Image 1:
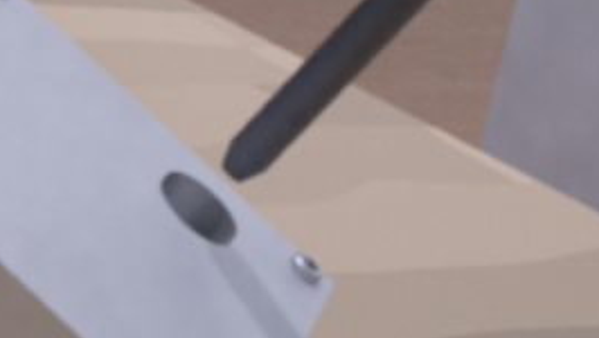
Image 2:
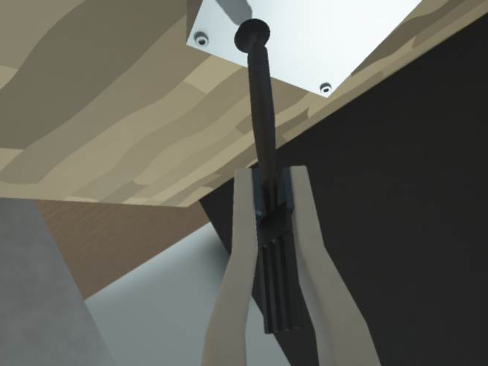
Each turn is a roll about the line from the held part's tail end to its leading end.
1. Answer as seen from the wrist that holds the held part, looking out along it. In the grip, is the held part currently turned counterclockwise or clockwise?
clockwise
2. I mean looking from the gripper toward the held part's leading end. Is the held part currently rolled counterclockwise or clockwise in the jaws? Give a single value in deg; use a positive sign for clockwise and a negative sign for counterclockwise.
+26
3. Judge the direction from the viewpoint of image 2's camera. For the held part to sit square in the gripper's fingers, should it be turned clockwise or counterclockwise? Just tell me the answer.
counterclockwise
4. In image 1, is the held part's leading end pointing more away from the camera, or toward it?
away
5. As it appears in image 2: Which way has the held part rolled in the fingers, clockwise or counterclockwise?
clockwise
